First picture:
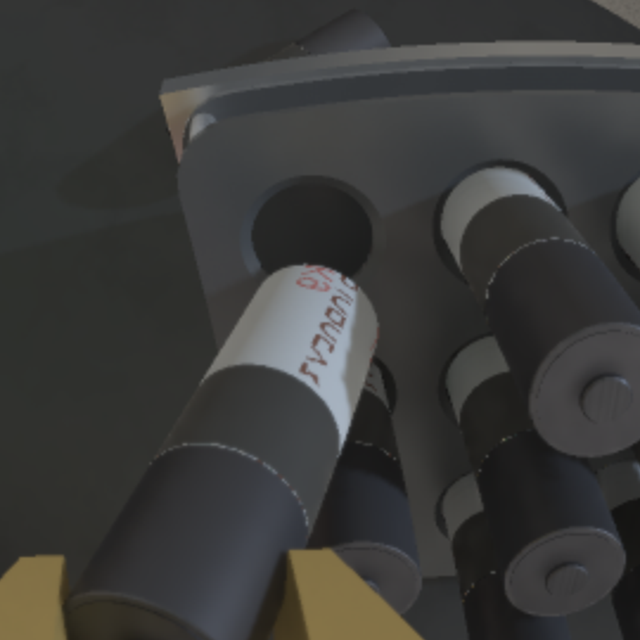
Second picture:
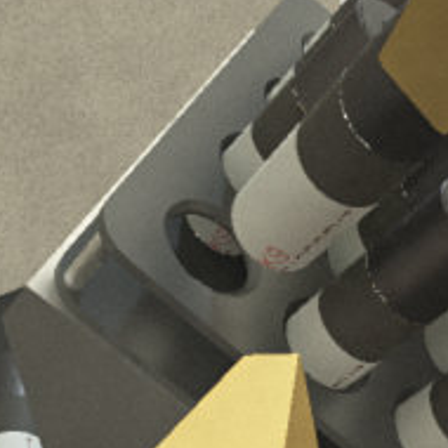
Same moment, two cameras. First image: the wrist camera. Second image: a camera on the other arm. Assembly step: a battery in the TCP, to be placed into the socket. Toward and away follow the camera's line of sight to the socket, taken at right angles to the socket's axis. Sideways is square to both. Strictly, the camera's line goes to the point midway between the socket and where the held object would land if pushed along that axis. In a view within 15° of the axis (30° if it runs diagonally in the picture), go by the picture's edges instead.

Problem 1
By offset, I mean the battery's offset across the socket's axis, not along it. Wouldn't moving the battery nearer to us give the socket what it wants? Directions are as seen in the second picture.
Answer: No

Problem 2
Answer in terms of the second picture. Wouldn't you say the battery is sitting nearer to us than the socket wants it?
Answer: Yes

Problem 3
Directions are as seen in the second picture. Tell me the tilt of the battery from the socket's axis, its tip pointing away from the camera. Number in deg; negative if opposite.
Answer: 18

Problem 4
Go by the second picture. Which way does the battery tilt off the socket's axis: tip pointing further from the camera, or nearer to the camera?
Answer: further
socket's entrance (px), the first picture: (313, 243)
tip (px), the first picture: (315, 322)
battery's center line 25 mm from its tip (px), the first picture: (274, 408)
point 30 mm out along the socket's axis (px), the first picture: (332, 330)
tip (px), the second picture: (276, 226)
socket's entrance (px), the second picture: (214, 247)
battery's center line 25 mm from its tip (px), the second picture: (332, 169)
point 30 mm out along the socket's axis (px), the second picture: (294, 164)
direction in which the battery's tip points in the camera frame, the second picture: [-0.46, 0.28, 0.84]
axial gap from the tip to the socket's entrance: 17.0 mm
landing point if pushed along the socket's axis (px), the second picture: (232, 270)
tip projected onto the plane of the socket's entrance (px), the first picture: (306, 274)

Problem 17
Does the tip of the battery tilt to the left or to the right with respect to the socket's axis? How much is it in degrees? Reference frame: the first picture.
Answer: 17° right

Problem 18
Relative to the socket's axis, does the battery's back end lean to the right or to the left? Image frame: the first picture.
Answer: left
